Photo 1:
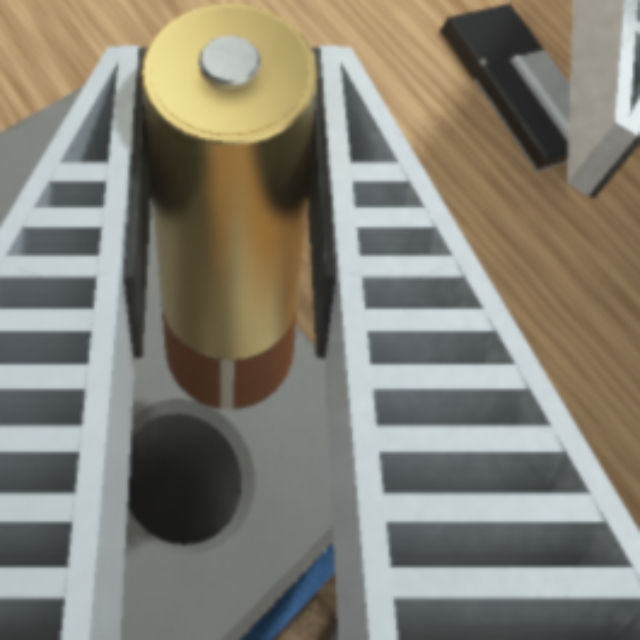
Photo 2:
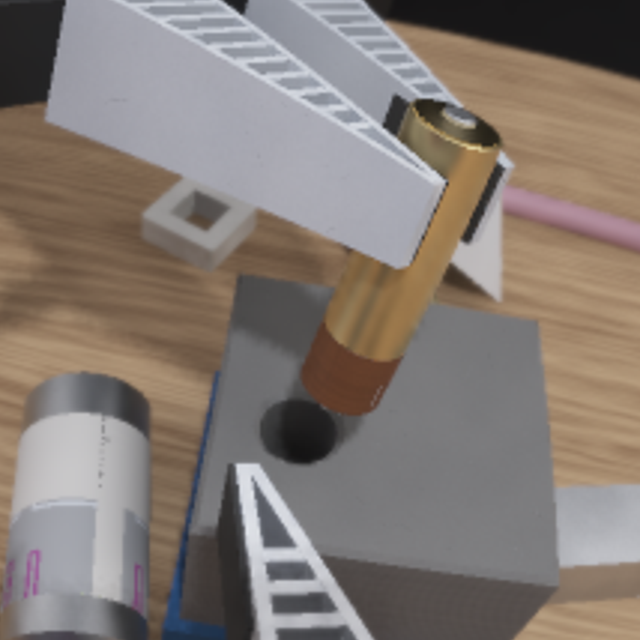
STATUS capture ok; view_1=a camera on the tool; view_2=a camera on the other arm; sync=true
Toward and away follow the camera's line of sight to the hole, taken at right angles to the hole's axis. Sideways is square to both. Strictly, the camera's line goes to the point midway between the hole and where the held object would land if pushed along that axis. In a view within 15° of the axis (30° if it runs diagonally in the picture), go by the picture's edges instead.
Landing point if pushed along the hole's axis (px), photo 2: [321, 451]
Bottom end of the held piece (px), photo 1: [229, 346]
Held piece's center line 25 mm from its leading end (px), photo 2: [395, 266]
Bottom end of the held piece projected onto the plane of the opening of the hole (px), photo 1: [187, 417]
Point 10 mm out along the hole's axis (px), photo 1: [205, 439]
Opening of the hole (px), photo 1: [184, 472]
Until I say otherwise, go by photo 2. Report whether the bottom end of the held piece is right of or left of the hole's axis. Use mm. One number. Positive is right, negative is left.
5.1
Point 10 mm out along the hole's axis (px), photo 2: [307, 394]
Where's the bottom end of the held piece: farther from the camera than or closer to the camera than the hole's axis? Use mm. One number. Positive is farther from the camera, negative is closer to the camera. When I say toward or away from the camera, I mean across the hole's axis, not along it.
-4.0
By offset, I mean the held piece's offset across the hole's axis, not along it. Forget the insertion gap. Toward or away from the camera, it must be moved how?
Away from the camera
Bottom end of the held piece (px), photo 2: [340, 386]
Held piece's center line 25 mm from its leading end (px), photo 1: [229, 228]
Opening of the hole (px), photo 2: [299, 426]
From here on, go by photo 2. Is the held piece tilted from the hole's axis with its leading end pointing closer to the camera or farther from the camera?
Closer
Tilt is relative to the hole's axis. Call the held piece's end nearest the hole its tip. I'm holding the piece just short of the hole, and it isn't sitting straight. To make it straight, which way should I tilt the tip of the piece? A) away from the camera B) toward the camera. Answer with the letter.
A
